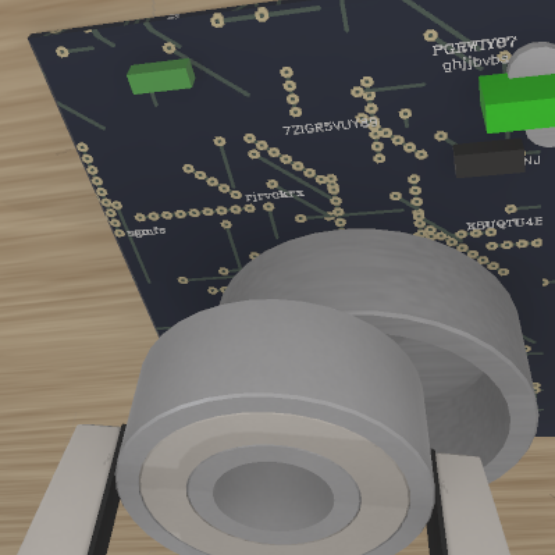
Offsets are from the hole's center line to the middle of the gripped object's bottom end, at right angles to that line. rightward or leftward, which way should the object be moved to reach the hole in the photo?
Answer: rightward
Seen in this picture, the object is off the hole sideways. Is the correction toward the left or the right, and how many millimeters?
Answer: Toward the right, 12.4 mm
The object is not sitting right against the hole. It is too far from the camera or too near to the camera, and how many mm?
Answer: Too near to the camera, by 6.2 mm.
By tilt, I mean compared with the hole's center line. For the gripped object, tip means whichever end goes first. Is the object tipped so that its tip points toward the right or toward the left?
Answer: Its tip points toward the left.
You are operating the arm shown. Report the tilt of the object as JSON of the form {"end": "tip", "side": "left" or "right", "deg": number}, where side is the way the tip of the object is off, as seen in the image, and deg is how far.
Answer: {"end": "tip", "side": "left", "deg": 2}
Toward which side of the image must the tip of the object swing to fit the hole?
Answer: Right
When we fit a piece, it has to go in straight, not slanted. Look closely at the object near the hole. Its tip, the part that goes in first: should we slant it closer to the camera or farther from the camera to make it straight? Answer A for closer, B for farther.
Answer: A
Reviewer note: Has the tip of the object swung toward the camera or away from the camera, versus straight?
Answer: The tip has swung 3° away from the camera.
